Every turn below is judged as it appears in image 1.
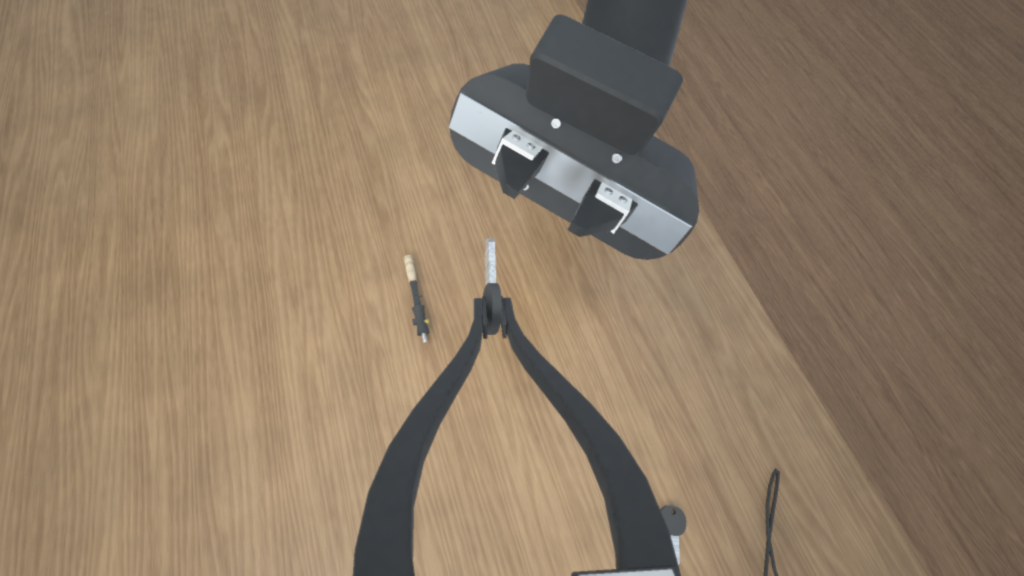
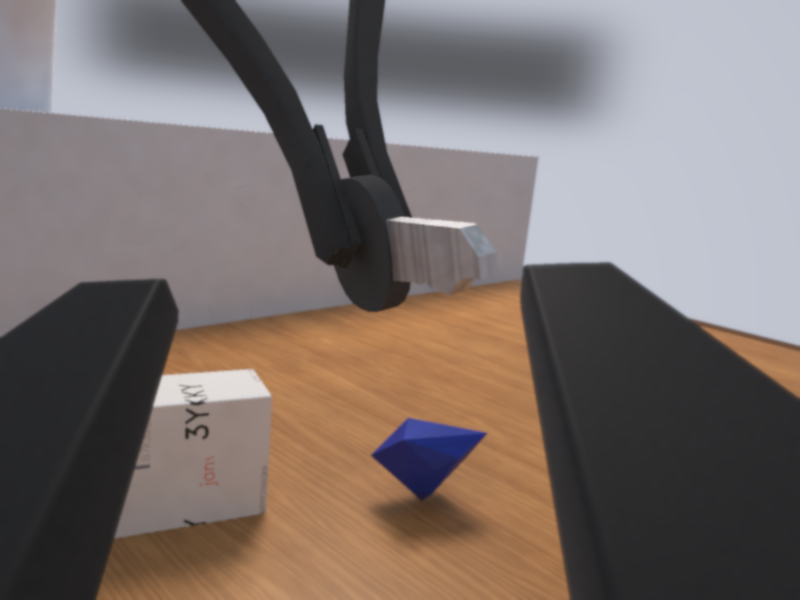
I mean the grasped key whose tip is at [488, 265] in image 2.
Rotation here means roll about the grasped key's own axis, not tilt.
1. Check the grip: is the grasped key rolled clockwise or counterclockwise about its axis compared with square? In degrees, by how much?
11° clockwise
